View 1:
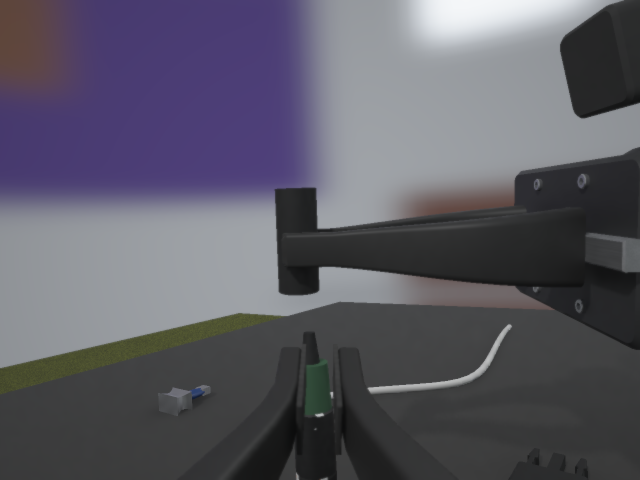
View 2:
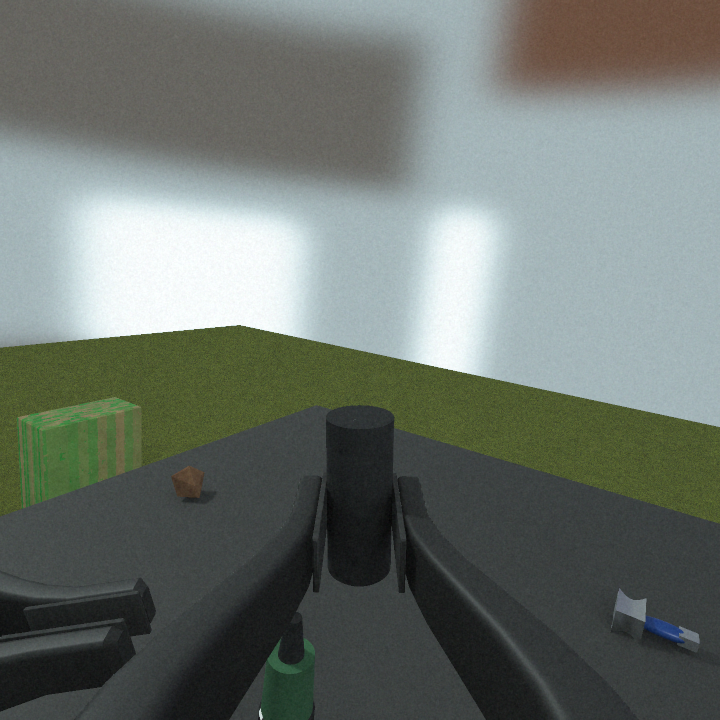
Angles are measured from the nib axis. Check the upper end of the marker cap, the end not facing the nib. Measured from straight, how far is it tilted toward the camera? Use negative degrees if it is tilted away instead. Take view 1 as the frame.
5°
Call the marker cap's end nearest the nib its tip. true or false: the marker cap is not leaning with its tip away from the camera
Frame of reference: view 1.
false
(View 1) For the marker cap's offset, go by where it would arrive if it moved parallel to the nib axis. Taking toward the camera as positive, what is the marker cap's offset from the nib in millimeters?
-15.4 mm
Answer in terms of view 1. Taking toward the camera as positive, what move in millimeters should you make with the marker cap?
15.4 mm
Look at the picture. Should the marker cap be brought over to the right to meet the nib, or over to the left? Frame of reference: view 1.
right
